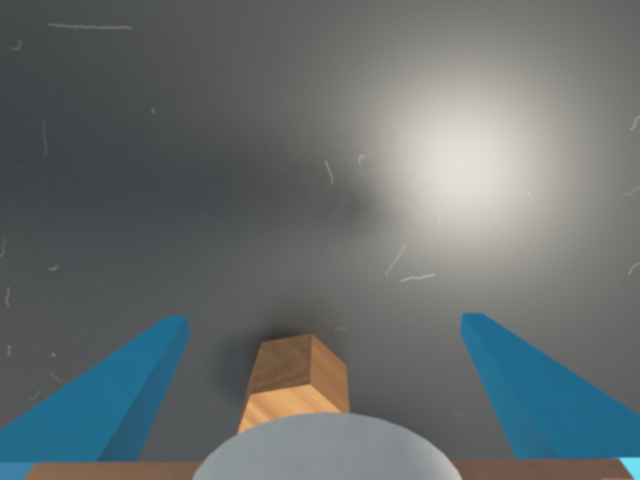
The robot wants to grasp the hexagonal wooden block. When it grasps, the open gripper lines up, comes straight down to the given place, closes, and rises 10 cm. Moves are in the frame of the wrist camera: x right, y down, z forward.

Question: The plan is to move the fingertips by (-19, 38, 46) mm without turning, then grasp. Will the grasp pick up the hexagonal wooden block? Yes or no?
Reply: No

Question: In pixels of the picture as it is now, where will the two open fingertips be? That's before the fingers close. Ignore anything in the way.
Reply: (176, 389) and (387, 387)

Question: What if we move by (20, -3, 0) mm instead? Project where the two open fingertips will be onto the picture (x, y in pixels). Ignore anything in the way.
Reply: (244, 316) and (516, 314)

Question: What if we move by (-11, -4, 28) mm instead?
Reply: (182, 303) and (413, 300)

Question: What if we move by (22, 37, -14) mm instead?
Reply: (244, 448) and (544, 446)

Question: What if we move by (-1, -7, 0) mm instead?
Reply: (187, 304) and (459, 301)

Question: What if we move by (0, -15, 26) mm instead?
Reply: (206, 277) and (441, 274)

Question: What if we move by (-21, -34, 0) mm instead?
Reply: (129, 230) and (401, 227)

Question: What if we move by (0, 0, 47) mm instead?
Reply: (218, 305) and (429, 303)
